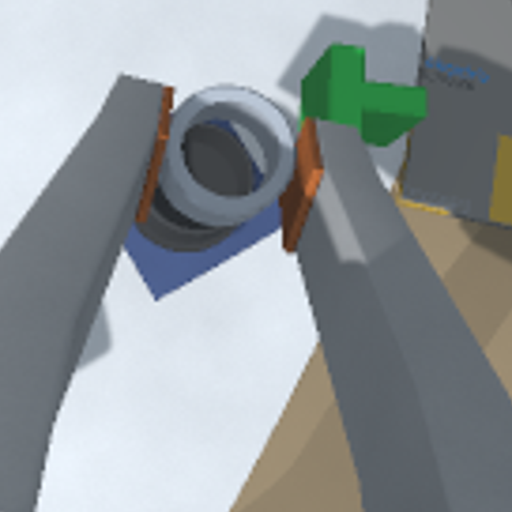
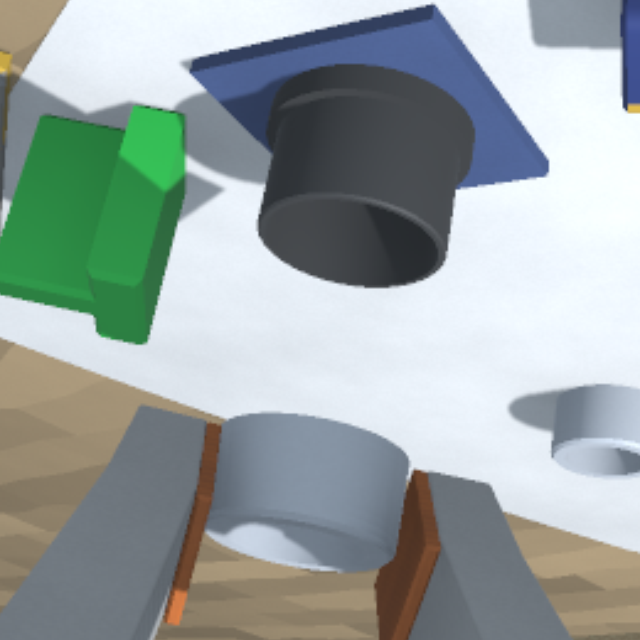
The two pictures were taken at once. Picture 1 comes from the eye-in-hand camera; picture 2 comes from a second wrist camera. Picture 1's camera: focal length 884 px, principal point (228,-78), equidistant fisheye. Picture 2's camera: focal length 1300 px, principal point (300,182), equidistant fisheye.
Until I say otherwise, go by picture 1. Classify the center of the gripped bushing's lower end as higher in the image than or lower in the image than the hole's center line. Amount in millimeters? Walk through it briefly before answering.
Leading end at (219,163), hole at (197,176)
Gap along the axis ≈ 36.8 mm
Pushed straight in, it lands at (195,195)
Its miss has a component of 18.7 px down in the image
Scale that way ≈ 3.69 px/mm
Offset = 18.7 / 3.69 = 5.1 mm
Final answer: 5.1 mm lower
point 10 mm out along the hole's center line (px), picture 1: (202,168)
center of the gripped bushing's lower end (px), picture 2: (313,449)
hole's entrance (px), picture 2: (350,244)
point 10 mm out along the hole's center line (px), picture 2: (340,300)
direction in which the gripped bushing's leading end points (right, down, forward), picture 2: [0.18, -0.85, 0.50]
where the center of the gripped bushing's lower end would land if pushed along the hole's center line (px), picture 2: (354,230)
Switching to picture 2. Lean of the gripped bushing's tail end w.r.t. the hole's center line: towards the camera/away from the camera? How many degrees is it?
0 degrees
